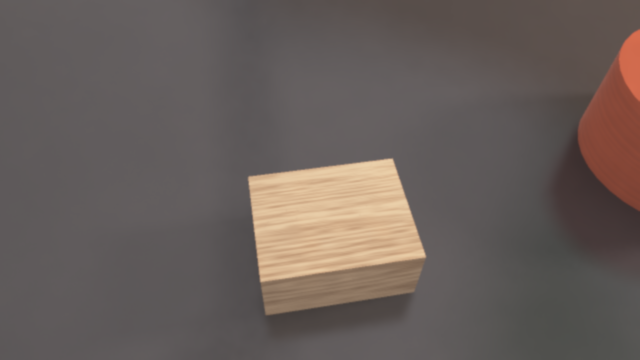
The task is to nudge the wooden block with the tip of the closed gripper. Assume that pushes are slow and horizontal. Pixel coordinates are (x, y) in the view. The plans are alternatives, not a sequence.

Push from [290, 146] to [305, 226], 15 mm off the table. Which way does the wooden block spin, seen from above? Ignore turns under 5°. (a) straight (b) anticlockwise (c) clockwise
b

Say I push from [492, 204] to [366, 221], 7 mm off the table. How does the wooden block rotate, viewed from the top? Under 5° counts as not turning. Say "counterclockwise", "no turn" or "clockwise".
counterclockwise

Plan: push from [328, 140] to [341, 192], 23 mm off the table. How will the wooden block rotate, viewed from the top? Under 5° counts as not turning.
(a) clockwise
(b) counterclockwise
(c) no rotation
a

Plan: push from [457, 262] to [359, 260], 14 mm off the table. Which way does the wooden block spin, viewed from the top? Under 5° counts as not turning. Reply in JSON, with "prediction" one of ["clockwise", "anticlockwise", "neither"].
{"prediction": "clockwise"}

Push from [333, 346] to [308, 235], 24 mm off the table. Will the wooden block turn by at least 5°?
Yes.

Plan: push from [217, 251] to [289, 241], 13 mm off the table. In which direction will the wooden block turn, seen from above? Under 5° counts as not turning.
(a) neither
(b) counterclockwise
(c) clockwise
a

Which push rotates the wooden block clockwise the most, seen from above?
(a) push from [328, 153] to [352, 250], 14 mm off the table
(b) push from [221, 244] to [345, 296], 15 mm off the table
(a)
